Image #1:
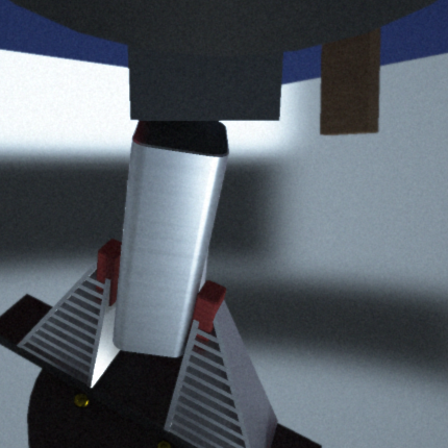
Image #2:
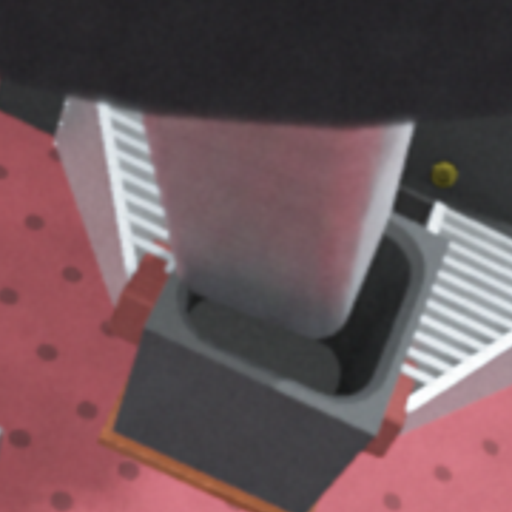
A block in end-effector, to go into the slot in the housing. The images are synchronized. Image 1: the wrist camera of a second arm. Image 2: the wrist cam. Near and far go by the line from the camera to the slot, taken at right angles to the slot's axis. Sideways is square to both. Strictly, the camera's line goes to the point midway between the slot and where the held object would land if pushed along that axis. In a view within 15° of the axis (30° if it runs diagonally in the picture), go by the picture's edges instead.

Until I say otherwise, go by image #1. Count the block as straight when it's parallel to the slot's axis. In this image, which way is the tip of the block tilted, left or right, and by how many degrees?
Right, 8.7 degrees
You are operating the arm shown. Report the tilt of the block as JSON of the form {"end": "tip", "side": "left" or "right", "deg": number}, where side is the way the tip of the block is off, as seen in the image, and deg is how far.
{"end": "tip", "side": "right", "deg": 8.7}
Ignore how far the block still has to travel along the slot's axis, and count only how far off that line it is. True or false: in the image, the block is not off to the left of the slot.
False
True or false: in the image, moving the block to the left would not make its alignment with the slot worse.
False
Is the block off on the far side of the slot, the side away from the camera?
No
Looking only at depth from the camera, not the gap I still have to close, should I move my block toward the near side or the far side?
Toward the far side.
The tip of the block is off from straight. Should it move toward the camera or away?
away
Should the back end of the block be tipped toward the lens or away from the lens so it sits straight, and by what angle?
Toward the lens, 14.6°
